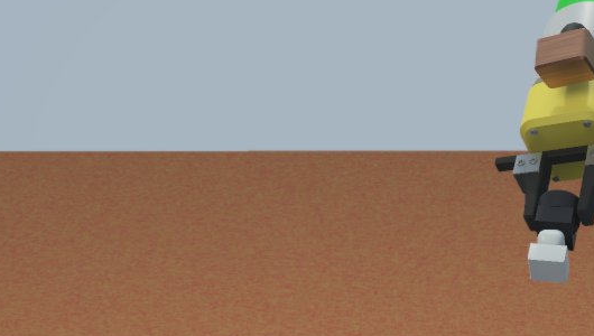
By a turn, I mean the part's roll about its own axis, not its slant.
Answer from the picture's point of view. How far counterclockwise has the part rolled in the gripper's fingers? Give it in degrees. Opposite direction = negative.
-14
